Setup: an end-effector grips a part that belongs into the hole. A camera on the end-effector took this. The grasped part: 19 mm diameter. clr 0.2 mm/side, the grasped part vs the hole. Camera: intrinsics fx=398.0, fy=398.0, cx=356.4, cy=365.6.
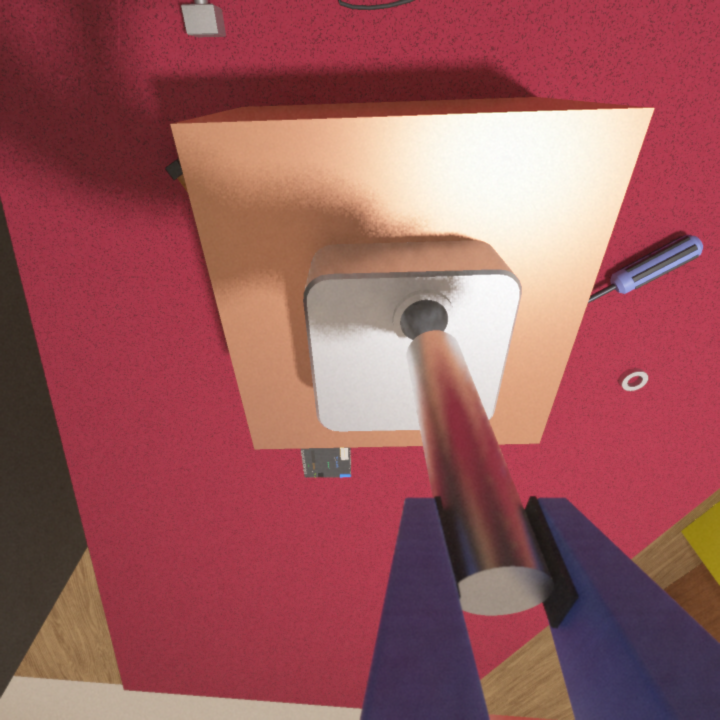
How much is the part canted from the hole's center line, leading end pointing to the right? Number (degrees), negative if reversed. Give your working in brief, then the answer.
Leading end at (433, 353)
50 mm back along its center line: (464, 462)
If it were straight, that would be at (463, 462)
The difference has a component of 0.8 px to the right
At about 4.0 px/mm, that's 0.8 / 4.0 = 0.2 mm
Its back end leans asin(0.2 / 50) = 0° that way
Answer: 0
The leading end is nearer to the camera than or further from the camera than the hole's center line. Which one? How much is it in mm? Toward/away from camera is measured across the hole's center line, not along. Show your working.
Leading end at (433, 353), hole at (424, 321)
Gap along the axis ≈ 23.2 mm
Pushed straight in, it lands at (424, 321)
Its miss has a component of 0.1 px nearer to the camera
Scale that way ≈ 2.13 px/mm
Offset = 0.1 / 2.13 = 0.0 mm
Answer: 0.0 mm
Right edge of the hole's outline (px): (448, 314)
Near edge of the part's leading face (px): (426, 331)
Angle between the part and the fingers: 0°
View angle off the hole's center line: 31°
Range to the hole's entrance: 16.4 cm
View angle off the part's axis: 35°
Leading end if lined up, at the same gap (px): (433, 353)
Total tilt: 0°
